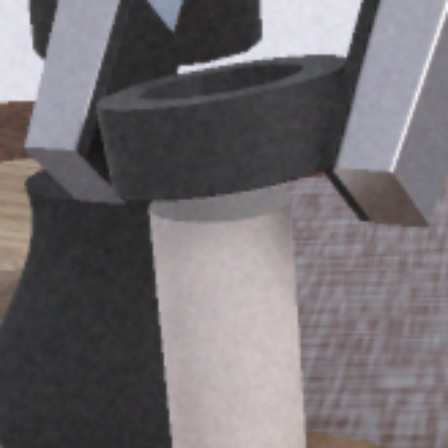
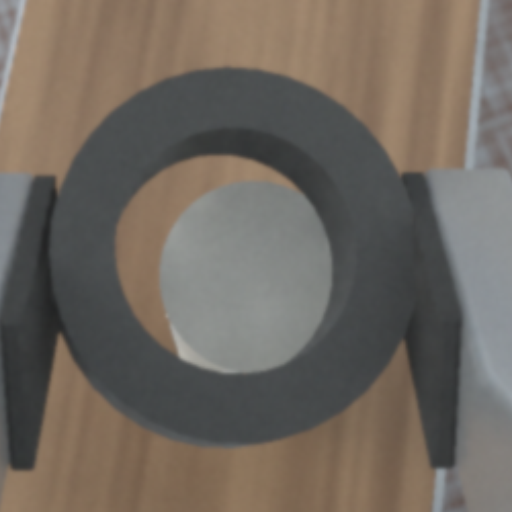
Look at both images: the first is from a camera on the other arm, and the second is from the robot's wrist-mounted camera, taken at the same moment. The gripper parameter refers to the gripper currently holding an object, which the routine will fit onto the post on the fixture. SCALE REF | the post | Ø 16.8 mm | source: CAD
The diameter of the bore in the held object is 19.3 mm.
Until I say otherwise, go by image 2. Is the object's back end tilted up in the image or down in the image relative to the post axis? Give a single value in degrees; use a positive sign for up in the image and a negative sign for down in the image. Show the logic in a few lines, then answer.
Lower end at (221, 265)
10 mm back along its center line: (236, 246)
If it were straight, that would be at (220, 244)
The difference has a component of 2.1 px down in the image
At about 12.7 px/mm, that's 2.1 / 12.7 = 0.2 mm
Its back end leans asin(0.2 / 10) = 1° that way, so its lower end points up in the image
=> -1
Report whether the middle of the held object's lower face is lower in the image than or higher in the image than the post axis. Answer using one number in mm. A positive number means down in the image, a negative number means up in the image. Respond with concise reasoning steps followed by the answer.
Lower end at (221, 265), post at (254, 274)
Gap along the axis ≈ 4.1 mm
Pushed straight on, it lands at (222, 273)
Its miss has a component of 1.4 px up in the image
Scale that way ≈ 11.48 px/mm
Offset = 1.4 / 11.48 = 0.1 mm
=> -0.1
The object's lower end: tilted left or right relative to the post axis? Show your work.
Lower end at (221, 265)
10 mm back along its center line: (236, 246)
If it were straight, that would be at (220, 244)
The difference has a component of 15.8 px right
At about 12.63 px/mm, that's 15.8 / 12.63 = 1.3 mm
Its back end leans asin(1.3 / 10) = 7° that way, so its lower end points left
=> Left
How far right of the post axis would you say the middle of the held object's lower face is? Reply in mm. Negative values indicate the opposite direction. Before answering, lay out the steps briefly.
Lower end at (221, 265), post at (254, 274)
Gap along the axis ≈ 4.1 mm
Pushed straight on, it lands at (222, 273)
Its miss has a component of 32.2 px left
Scale that way ≈ 11.32 px/mm
Offset = 32.2 / 11.32 = 2.8 mm
=> -2.8
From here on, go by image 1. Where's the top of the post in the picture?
(219, 202)
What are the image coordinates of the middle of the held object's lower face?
(237, 170)
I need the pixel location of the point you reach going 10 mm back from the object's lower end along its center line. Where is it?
(222, 82)
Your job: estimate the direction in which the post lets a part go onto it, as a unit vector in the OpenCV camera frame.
[0.05, 0.87, 0.49]
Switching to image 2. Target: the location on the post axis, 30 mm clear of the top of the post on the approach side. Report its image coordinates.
(260, 204)
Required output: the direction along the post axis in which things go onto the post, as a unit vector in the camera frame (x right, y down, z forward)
[0.02, 0.38, 0.93]
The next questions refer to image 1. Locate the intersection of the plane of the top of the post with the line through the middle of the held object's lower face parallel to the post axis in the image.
(240, 204)
